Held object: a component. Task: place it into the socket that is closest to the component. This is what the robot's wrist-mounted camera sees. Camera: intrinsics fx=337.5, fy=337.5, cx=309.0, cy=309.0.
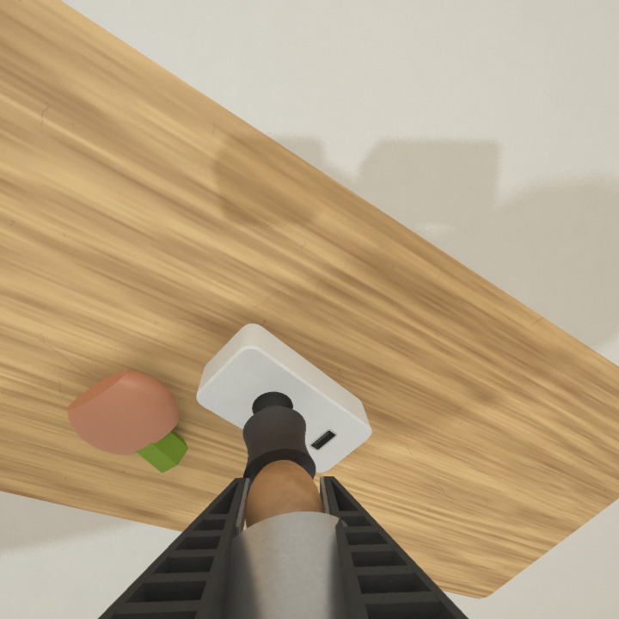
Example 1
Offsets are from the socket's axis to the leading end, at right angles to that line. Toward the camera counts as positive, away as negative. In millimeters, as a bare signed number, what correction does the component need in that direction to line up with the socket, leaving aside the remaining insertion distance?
-4.0

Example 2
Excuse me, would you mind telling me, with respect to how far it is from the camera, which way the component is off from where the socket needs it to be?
Too near the camera

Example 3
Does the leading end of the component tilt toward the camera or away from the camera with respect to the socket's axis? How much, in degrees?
0°

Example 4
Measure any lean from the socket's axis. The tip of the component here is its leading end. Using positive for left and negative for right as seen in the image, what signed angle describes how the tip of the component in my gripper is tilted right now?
4°

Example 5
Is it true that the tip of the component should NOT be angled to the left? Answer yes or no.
yes

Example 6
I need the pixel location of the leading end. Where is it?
(273, 418)

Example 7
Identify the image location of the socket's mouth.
(272, 407)

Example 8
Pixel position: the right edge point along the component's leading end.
(289, 416)

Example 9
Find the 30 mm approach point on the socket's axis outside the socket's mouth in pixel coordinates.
(273, 464)

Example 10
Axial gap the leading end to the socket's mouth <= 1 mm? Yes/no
no

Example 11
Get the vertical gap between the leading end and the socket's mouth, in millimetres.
10.7 mm

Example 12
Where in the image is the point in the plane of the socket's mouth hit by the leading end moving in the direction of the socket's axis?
(273, 400)

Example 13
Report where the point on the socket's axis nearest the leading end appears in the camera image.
(273, 425)
